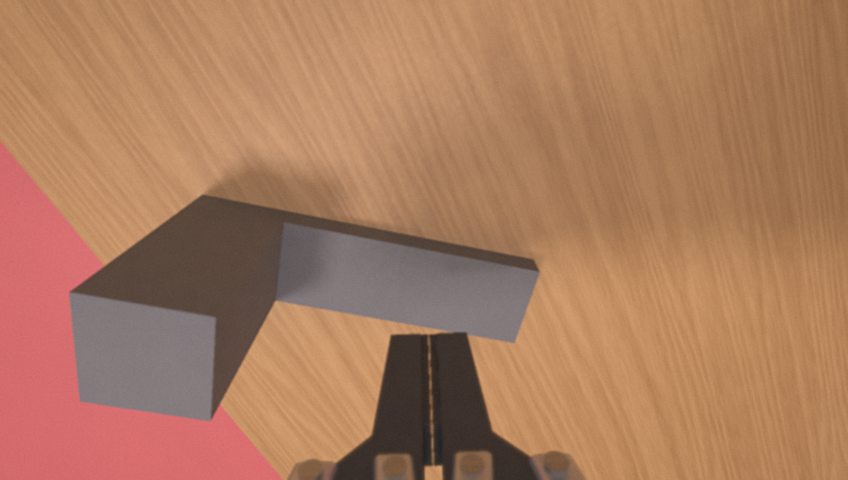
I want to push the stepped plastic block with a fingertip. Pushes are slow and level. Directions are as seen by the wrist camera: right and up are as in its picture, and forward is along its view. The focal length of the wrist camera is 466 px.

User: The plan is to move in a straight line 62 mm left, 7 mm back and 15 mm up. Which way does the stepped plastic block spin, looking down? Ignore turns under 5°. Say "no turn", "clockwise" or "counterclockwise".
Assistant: counterclockwise

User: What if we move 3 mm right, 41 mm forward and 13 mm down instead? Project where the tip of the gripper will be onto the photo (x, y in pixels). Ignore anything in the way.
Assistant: (436, 360)
